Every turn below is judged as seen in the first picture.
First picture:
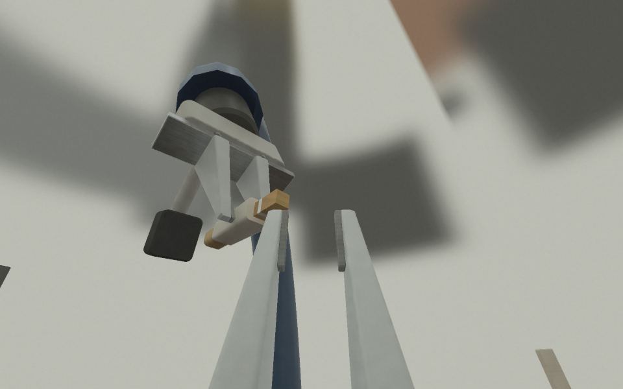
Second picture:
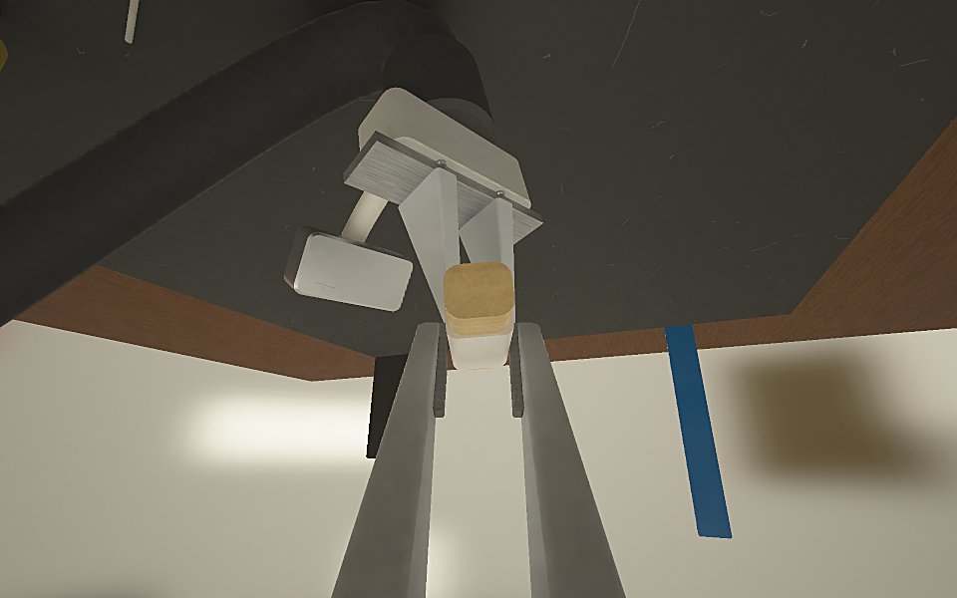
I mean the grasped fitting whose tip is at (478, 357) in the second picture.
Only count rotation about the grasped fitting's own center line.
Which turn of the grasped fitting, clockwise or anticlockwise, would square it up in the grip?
anticlockwise
